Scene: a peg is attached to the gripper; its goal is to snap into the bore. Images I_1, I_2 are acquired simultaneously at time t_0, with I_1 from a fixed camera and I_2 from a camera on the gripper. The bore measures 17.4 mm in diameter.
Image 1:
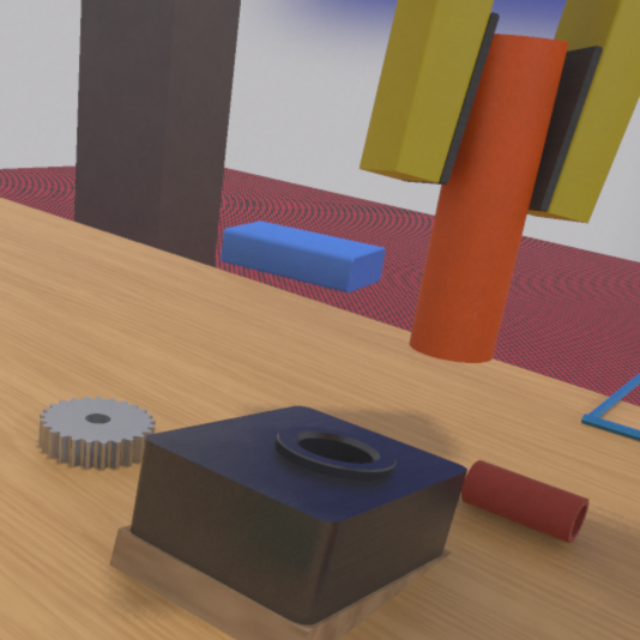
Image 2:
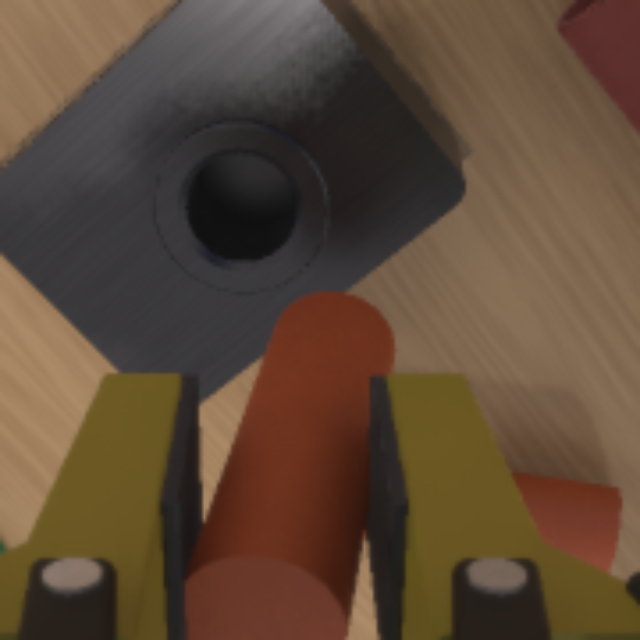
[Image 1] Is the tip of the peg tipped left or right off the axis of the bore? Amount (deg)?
Right, 3°
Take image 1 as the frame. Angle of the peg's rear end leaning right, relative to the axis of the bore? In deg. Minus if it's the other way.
-3
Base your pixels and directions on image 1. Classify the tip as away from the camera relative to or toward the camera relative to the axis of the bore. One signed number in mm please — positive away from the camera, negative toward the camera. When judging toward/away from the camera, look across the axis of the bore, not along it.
-3.0
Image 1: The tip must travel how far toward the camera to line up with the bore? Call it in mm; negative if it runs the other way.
-3.0
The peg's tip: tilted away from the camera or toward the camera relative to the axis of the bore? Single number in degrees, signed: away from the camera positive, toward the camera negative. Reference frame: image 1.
5
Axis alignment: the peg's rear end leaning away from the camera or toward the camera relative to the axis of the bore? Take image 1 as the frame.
Toward
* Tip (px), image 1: (450, 350)
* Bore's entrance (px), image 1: (336, 446)
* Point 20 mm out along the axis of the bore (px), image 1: (357, 361)
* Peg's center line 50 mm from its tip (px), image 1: (507, 93)
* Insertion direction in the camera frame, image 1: [-0.17, 0.93, 0.33]
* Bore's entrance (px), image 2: (240, 211)
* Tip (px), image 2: (333, 347)
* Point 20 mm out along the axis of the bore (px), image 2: (226, 256)
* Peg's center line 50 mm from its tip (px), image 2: (275, 567)
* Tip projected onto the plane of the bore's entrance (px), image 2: (339, 275)
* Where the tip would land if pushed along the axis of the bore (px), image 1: (416, 471)
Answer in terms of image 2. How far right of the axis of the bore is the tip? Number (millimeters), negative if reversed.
17.0
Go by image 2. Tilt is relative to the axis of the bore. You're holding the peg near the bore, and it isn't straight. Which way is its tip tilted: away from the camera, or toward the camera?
toward
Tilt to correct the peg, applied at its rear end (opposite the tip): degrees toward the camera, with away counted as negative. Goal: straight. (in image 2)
4°
